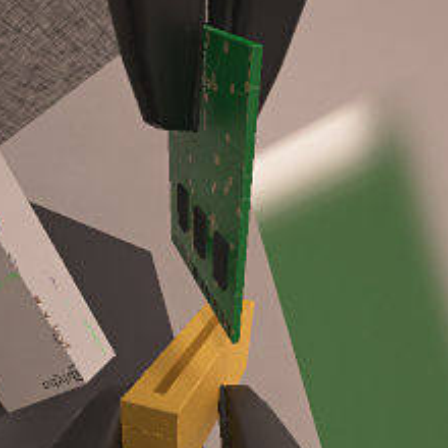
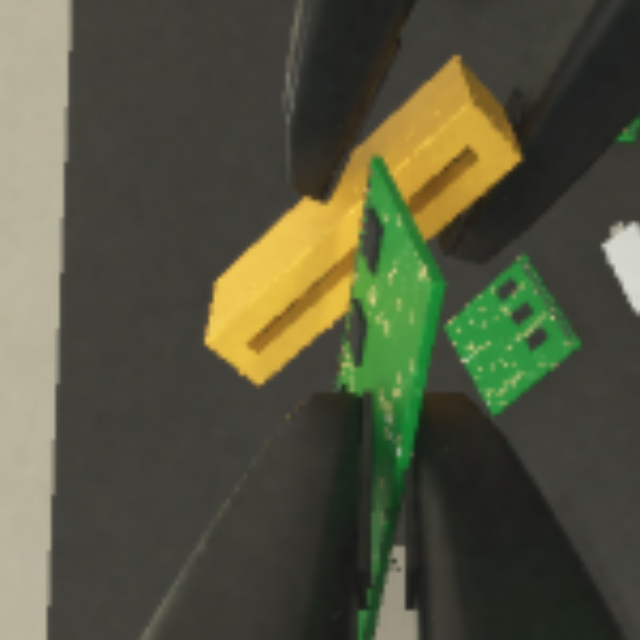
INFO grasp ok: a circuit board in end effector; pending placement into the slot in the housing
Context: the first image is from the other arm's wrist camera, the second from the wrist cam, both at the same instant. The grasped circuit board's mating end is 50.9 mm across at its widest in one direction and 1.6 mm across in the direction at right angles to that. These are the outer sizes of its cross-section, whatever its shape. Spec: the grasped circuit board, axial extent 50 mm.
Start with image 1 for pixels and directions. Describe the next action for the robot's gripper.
Tilt the circuit board's back end 2 deg right and 8 deg away from the camera, pivoting on its leading end. Twist it 37 deg clockwise, as seen from its back end. Shift the circuit board 0.6 mm right and 3.4 mm towards the camera. Then guide it straight in.
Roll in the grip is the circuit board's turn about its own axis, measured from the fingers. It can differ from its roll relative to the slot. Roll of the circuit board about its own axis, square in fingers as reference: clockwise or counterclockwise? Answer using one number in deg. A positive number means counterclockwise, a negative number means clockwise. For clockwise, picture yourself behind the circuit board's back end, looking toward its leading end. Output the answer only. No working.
-10
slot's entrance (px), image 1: [199, 340]
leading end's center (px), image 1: [200, 284]
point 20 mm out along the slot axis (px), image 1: [203, 263]
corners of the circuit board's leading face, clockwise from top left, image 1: [172, 242], [177, 241], [238, 341], [231, 343]
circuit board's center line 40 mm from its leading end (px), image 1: [202, 91]
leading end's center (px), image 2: [351, 313]
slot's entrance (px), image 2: [356, 256]
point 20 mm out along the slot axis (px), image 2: [359, 316]
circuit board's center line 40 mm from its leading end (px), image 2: [387, 442]
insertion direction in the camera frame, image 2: [-0.07, -0.59, 0.80]
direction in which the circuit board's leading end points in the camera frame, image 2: [-0.17, -0.50, 0.85]
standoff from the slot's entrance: 13.5 mm
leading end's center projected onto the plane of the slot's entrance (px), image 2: [350, 273]
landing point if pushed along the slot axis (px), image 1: [197, 334]
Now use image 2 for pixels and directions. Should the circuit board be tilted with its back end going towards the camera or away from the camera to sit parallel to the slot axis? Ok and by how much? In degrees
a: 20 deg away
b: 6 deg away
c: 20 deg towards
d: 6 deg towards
b
